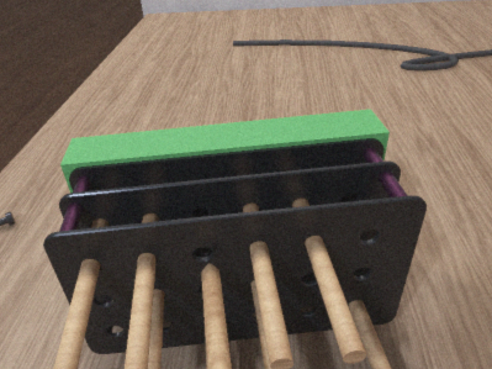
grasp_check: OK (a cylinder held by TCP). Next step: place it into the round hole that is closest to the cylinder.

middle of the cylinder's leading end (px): (209, 265)
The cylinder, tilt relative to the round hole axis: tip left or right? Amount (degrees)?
left, 1°
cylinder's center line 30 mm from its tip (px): (217, 349)
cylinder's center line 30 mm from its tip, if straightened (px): (215, 356)
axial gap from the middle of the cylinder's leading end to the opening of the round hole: 1 mm
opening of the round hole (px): (202, 254)
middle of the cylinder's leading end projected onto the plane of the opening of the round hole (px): (209, 262)
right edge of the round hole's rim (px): (212, 254)
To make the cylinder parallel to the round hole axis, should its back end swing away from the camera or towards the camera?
away
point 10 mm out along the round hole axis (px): (204, 280)
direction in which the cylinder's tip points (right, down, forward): [-0.09, -0.47, 0.88]
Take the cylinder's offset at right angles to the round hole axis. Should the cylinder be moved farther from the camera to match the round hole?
No
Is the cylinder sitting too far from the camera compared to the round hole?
Yes
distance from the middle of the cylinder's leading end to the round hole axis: 4 mm
